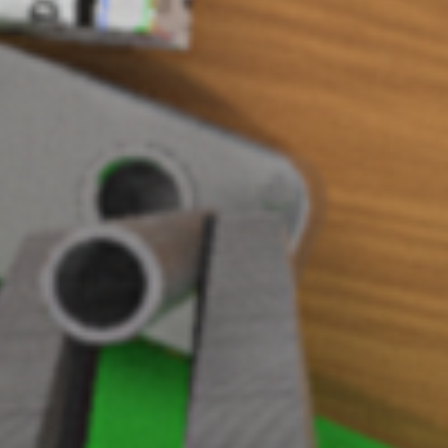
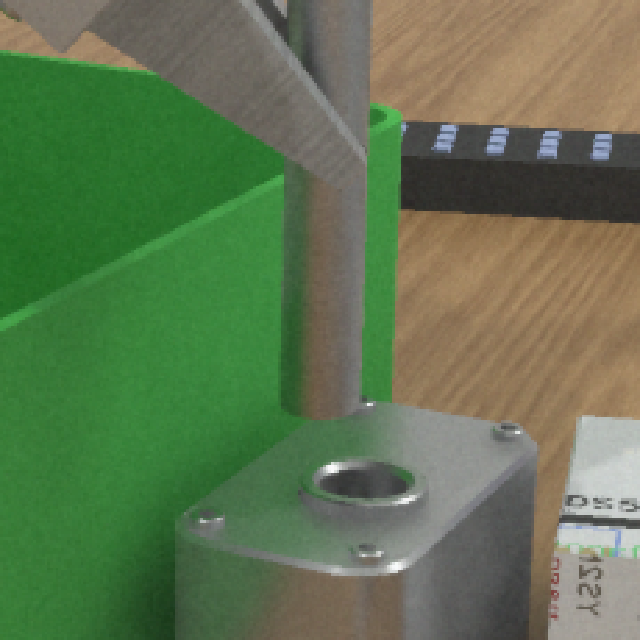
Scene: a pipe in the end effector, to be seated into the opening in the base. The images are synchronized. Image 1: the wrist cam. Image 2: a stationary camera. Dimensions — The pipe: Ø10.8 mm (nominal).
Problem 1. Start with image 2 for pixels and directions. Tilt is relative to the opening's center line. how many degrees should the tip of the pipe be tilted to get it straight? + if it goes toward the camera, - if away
+3°
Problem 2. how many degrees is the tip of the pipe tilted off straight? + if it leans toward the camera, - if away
-3°
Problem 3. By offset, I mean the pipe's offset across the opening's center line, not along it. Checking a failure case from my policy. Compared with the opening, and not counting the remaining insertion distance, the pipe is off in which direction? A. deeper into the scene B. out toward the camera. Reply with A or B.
B
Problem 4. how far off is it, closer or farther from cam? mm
closer, 13.4 mm
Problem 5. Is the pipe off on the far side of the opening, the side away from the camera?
No
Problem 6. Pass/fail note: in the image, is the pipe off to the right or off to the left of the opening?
Off to the left
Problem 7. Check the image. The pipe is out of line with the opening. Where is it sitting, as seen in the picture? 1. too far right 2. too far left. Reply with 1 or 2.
2
